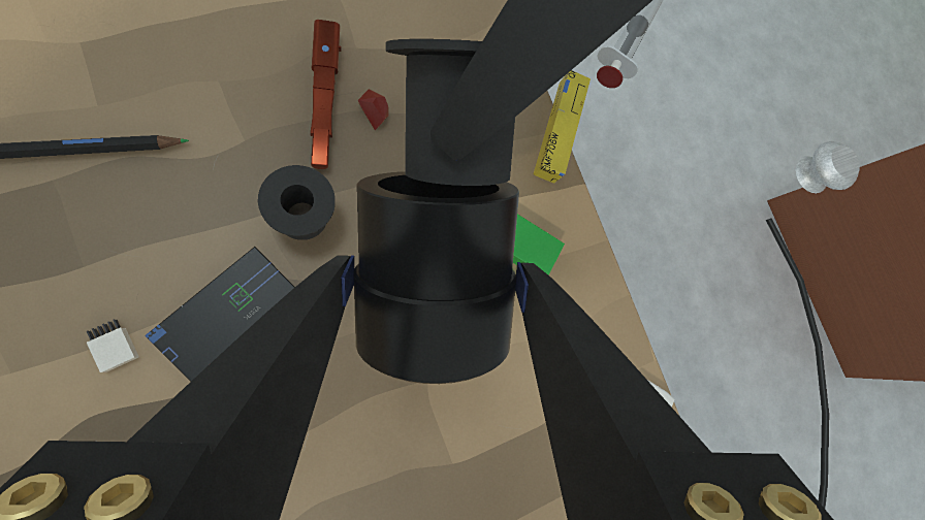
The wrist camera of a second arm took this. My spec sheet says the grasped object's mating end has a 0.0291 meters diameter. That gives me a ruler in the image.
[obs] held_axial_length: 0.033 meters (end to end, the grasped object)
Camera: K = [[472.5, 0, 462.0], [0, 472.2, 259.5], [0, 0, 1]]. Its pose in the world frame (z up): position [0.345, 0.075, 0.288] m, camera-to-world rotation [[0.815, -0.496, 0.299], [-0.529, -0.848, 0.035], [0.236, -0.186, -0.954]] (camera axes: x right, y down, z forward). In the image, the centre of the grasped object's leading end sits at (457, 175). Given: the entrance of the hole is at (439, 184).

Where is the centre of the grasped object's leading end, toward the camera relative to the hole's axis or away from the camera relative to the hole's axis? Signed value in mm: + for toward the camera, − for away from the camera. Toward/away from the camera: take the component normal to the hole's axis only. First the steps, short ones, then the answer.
Leading end at (457, 175), hole at (439, 184)
Gap along the axis ≈ 2.9 mm
Pushed straight in, it lands at (457, 185)
Its miss has a component of 0.2 px toward the camera
Scale that way ≈ 0.69 px/mm
Offset = 0.2 / 0.69 = 0.3 mm
Answer: +0.3

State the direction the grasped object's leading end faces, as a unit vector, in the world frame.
[-0.41, -0.76, -0.51]

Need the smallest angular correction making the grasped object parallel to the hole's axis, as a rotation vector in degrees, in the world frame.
[0, 0, 0]

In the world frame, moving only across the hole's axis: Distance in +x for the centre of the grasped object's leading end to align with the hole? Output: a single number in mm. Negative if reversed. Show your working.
Move right ≈ -5.1 mm, along [0.80, -0.56, 0.19]
Move away from the camera ≈ 0.2 mm, along [0.43, 0.33, -0.84]
x: -5.1 × 0.8 + 0.2 × 0.43 = -4.0 mm
Answer: -4.0

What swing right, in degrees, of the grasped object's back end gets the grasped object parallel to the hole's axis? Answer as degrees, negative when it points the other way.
0

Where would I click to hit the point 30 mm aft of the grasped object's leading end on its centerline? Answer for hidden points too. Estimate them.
(463, 58)

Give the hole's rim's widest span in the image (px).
121 px

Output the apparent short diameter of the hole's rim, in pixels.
24 px

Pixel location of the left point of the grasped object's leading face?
(405, 172)

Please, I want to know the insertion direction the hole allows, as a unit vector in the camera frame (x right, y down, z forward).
[-0.05, 0.94, 0.34]

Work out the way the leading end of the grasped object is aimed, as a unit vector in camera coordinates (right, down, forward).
[-0.05, 0.94, 0.34]

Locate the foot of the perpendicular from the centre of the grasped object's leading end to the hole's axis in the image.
(439, 174)
